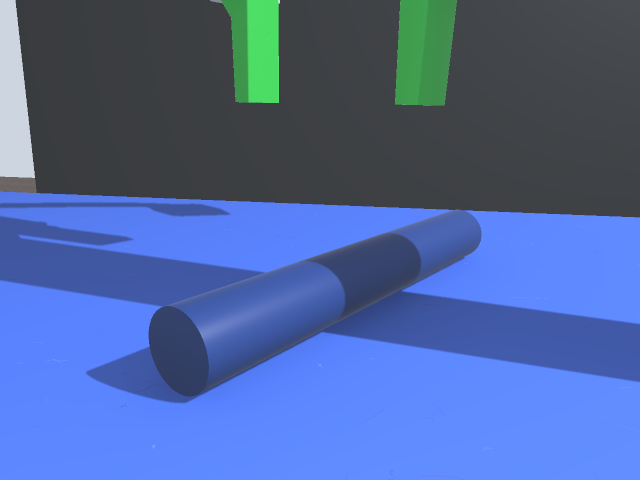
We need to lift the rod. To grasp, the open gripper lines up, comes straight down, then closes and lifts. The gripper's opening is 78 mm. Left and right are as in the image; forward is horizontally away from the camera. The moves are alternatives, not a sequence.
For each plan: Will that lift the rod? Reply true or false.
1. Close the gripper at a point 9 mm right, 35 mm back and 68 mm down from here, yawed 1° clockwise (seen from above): true
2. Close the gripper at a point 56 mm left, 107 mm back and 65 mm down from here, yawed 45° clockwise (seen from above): false
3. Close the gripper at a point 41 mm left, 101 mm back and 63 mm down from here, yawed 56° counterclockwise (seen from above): false
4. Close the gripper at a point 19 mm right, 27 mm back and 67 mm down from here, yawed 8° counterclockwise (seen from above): true
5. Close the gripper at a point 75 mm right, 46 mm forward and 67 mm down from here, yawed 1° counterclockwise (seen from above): true
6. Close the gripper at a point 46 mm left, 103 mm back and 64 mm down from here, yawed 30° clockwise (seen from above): false
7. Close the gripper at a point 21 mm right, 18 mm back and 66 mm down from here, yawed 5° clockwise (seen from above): true
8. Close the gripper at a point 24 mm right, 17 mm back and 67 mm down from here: true
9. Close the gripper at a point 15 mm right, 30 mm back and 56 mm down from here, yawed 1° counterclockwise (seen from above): false
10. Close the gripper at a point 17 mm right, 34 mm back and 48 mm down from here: false
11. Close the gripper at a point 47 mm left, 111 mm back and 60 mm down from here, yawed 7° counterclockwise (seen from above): false
